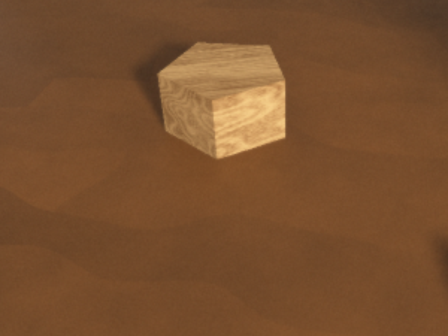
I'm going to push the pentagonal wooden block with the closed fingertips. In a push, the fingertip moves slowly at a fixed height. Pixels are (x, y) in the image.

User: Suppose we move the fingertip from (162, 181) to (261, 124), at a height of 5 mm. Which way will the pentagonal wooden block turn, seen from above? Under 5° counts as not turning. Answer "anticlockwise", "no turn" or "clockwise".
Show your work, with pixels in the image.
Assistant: In the image, it goes mostly right.
The center of mass is at (226, 96). Projected to the push's height, it's at (227, 113).
The push's line passes below the center of mass.
Pushing right, below the center of mass, turns it counterclockwise.
Answer: anticlockwise
